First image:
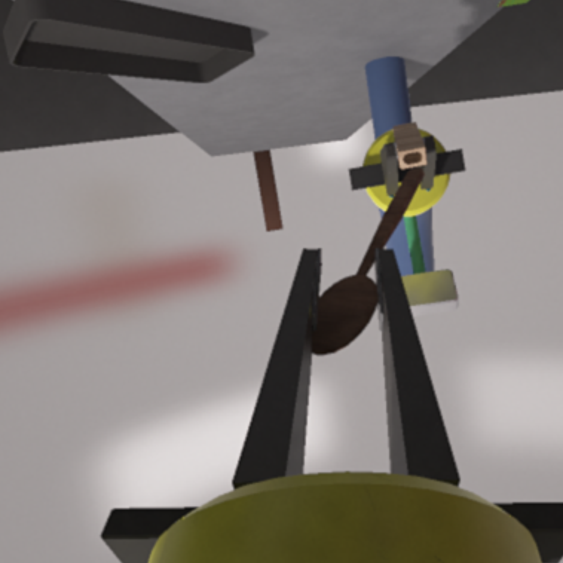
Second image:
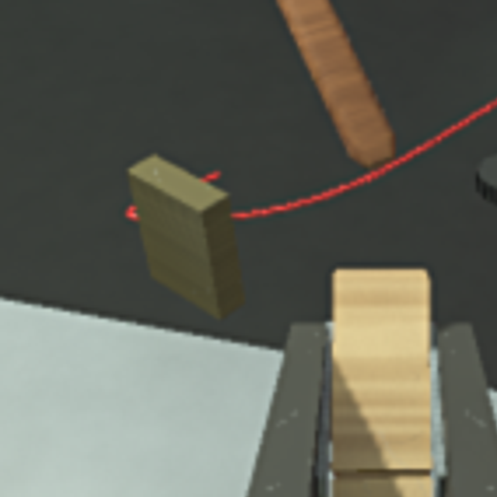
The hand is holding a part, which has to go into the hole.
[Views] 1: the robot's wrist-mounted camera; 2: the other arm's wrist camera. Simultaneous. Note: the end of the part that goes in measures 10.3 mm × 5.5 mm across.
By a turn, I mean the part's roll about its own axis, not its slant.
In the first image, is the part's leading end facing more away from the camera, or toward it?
Away
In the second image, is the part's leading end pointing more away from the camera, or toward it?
Toward
